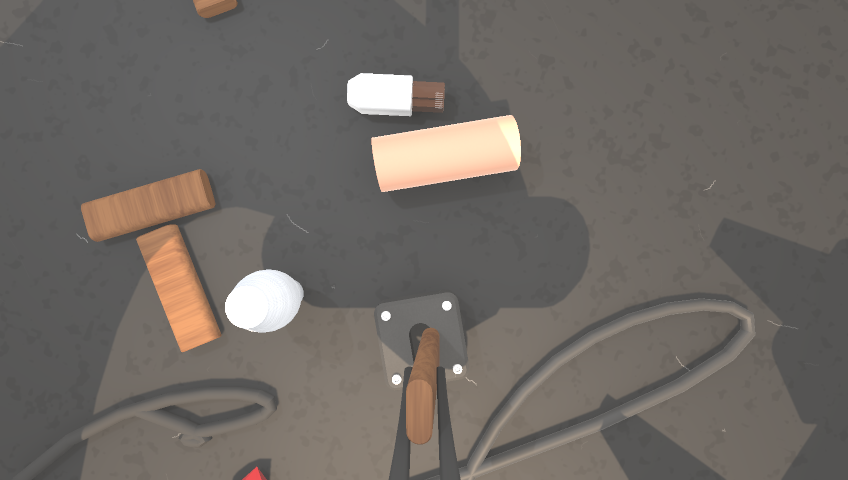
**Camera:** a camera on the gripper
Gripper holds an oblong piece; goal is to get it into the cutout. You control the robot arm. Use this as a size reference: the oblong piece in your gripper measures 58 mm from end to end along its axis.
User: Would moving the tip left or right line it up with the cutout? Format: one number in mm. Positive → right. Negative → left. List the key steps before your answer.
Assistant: Tip at (430, 349), cutout at (422, 347)
Gap along the axis ≈ 0.8 mm
Pushed straight in, it lands at (430, 348)
Its miss has a component of 8.1 px right
Scale that way ≈ 2.26 px/mm
Offset = 8.1 / 2.26 = 3.6 mm
So: -3.6
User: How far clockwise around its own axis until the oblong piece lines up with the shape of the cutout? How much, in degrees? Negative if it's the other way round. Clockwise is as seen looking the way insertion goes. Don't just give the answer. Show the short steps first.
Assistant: Across its tip, its midline runs from (423, 348) to (438, 349)
Matched to the cutout, that would run from (423, 350) to (438, 347)
So it's rolled about 10° clockwise
So: -10
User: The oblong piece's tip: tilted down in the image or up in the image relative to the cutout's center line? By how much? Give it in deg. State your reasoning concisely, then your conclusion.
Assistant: Tip at (430, 349)
50 mm back along its center line: (421, 400)
If it were straight, that would be at (433, 391)
The difference has a component of 9.4 px down in the image
At about 3.27 px/mm, that's 9.4 / 3.27 = 2.9 mm
Its rear end leans asin(2.9 / 50) = 3° that way, so its tip points up in the image
So: 3° up
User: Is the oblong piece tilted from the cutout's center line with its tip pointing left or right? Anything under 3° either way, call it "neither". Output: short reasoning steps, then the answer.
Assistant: Tip at (430, 349)
50 mm back along its center line: (421, 400)
If it were straight, that would be at (433, 391)
The difference has a component of 12.4 px left
At about 3.25 px/mm, that's 12.4 / 3.25 = 3.8 mm
Its rear end leans asin(3.8 / 50) = 4° that way, so its tip points right
So: Right
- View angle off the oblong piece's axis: 18°
